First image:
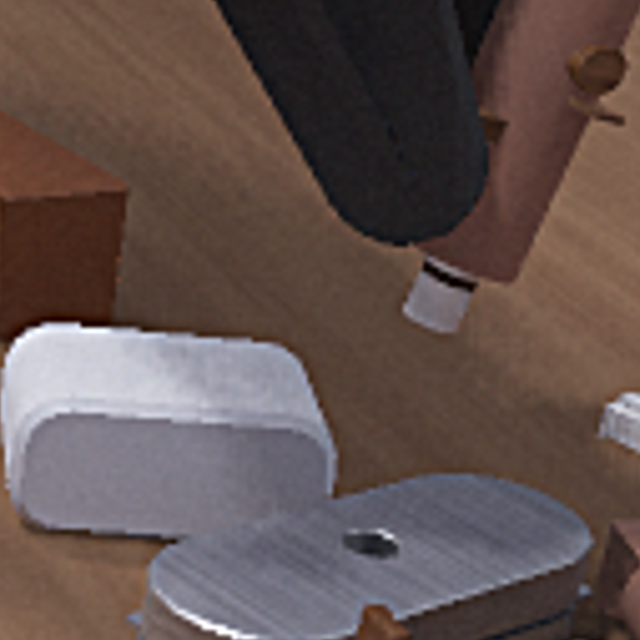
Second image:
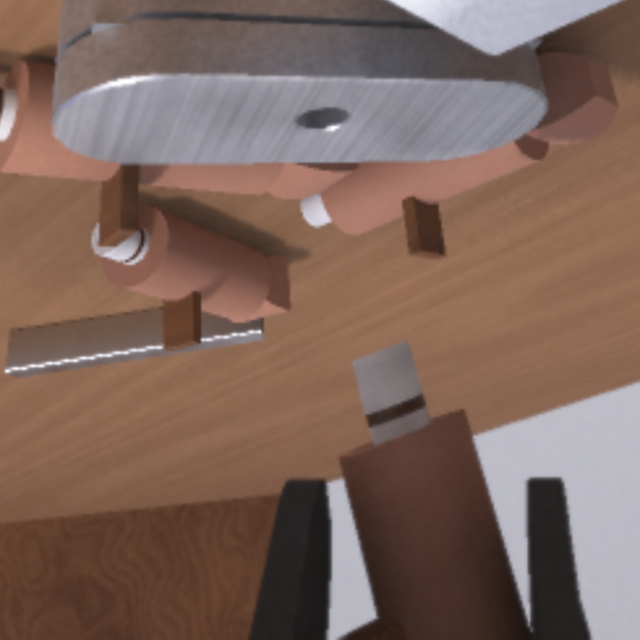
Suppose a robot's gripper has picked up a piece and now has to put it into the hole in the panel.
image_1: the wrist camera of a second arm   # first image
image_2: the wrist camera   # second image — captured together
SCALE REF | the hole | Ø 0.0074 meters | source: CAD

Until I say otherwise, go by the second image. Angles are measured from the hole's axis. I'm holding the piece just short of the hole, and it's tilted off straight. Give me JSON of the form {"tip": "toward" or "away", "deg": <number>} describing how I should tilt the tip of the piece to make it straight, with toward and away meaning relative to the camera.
{"tip": "away", "deg": 10}

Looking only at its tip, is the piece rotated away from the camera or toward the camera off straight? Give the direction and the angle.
Toward the camera, 10°

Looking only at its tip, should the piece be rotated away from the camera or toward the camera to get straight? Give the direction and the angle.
Away from the camera, 10°

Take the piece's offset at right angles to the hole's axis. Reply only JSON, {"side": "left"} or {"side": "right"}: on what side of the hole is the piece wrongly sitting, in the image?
{"side": "right"}

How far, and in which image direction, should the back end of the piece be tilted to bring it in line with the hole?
10° to the left

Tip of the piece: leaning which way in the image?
Left

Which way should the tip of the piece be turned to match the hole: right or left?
Right
